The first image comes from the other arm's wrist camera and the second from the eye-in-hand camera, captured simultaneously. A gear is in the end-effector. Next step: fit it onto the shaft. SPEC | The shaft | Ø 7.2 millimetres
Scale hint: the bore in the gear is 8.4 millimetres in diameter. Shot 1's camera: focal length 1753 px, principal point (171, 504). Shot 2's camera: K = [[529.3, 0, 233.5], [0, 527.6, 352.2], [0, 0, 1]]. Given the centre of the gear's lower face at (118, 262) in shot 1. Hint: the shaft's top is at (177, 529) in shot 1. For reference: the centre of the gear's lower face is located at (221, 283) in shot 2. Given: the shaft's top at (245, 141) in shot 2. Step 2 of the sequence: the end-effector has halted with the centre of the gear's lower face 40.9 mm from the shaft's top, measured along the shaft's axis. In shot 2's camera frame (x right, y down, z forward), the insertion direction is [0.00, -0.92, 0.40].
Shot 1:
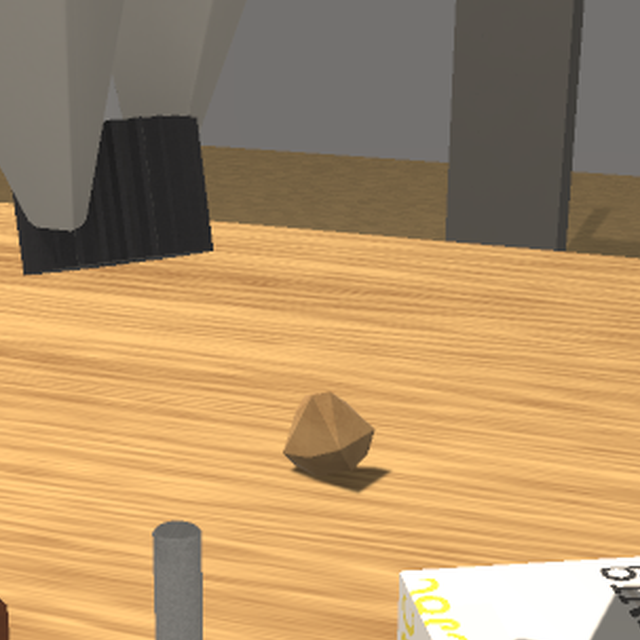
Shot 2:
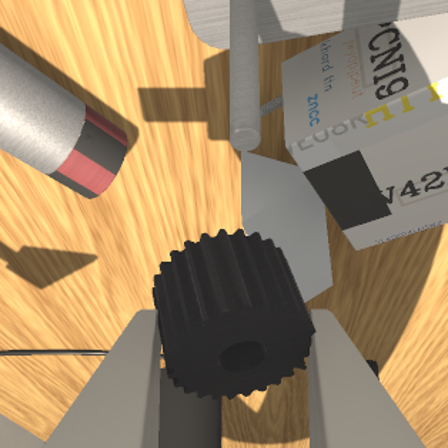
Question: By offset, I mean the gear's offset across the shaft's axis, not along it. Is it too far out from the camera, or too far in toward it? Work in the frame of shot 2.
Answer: Too far in toward the camera, 5.5 mm.
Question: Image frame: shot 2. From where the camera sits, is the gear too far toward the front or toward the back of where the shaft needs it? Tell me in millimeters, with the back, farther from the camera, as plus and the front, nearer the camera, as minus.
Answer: -5.5 mm
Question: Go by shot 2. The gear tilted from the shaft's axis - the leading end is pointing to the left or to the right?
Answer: left
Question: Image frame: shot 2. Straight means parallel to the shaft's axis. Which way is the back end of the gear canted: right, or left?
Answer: It's canted right.
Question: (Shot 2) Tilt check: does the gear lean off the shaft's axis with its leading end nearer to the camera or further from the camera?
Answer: further
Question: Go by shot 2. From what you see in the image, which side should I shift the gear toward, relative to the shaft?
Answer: The right
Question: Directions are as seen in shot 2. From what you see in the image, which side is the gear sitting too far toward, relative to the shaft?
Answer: The left
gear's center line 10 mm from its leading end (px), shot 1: (109, 188)
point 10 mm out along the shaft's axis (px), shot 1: (175, 466)
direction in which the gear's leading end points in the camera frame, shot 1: [0.13, 0.99, 0.11]
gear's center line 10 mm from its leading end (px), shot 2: (232, 323)
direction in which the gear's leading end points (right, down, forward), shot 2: [-0.22, -0.78, 0.58]
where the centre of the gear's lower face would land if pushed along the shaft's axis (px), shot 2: (222, 122)
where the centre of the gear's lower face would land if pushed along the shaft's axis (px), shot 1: (127, 536)
